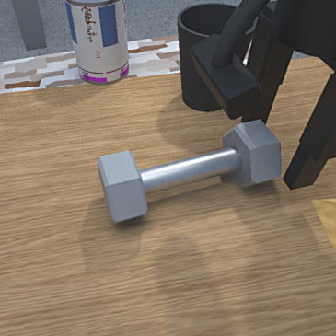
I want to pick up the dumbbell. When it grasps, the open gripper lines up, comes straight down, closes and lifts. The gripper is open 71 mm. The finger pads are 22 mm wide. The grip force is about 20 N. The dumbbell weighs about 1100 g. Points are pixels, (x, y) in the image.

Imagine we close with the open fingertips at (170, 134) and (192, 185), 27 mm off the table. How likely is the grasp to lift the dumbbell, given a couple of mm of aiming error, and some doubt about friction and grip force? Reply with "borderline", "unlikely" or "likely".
likely
